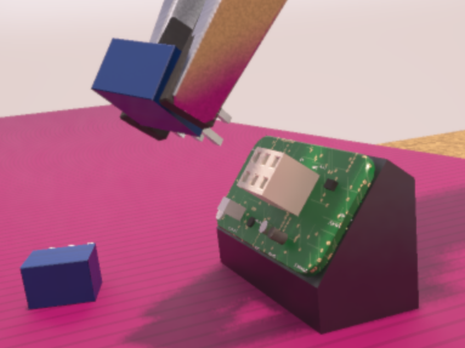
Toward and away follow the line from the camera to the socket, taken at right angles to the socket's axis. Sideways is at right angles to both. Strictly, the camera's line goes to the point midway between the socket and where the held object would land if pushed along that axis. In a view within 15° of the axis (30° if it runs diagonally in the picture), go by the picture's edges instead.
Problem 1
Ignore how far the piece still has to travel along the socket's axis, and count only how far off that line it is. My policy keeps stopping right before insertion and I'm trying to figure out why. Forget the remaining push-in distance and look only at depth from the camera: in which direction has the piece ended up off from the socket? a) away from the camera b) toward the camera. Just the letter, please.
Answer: a

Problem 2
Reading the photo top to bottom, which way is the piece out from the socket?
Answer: Toward the top

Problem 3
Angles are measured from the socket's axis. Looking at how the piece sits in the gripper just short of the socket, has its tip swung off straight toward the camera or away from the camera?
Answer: Its tip has swung 30.4° away from the camera.

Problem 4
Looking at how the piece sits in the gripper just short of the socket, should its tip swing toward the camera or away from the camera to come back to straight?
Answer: Its tip should swing 30.4° toward the camera.

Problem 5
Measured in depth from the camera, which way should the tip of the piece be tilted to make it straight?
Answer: Toward the camera

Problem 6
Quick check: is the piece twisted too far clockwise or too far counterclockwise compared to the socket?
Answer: counterclockwise

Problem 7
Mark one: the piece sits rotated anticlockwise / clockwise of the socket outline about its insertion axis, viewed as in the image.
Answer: anticlockwise

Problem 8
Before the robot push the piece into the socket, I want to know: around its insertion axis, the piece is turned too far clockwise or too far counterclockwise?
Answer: Too far counterclockwise
